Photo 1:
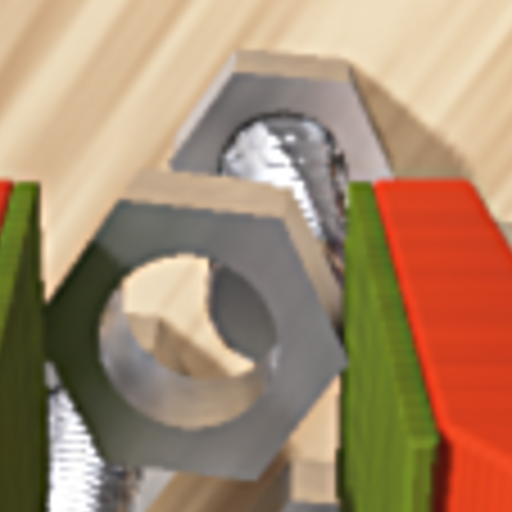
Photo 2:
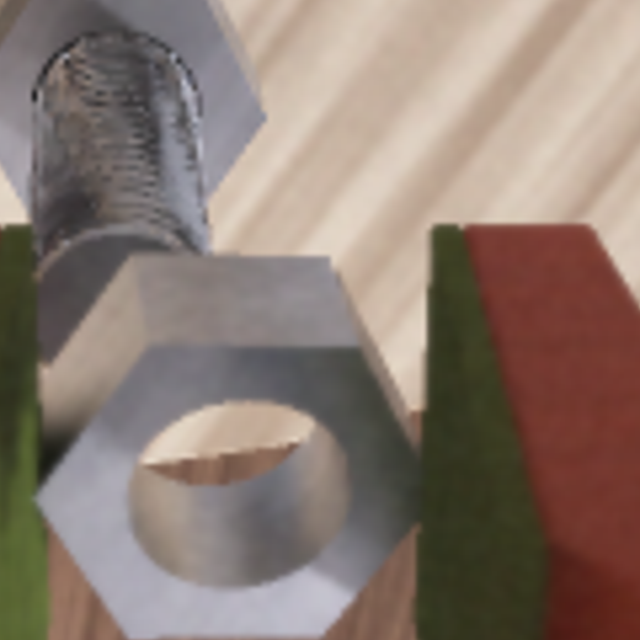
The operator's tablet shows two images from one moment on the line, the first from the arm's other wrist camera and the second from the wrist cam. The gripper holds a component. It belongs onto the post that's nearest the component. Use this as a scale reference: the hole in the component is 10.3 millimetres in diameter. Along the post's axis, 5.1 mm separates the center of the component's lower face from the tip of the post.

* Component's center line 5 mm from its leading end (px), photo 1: (195, 325)
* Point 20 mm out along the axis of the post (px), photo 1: (275, 433)
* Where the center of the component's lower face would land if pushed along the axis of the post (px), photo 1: (209, 272)
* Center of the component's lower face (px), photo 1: (205, 301)
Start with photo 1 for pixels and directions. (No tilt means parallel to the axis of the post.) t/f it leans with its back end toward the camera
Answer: true
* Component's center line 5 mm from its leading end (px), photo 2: (230, 455)
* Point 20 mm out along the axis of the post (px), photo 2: (127, 527)
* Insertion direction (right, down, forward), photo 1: [0.04, -0.40, 0.92]
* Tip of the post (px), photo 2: (121, 317)
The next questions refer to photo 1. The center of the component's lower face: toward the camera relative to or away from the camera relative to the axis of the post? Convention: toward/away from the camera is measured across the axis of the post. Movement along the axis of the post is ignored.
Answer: Toward
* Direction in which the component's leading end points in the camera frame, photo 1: [0.11, -0.33, 0.94]
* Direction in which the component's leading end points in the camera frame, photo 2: [-0.14, -0.56, 0.82]
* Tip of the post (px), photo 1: (278, 301)
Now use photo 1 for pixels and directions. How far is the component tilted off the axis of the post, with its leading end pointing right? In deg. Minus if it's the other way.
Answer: +4
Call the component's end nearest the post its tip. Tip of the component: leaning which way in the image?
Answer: Right
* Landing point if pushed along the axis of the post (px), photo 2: (212, 349)
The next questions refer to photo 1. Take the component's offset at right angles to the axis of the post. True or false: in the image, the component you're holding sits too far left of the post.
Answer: True
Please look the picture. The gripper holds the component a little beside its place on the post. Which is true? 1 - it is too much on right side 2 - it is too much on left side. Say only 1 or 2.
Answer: 2
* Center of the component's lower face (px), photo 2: (217, 397)
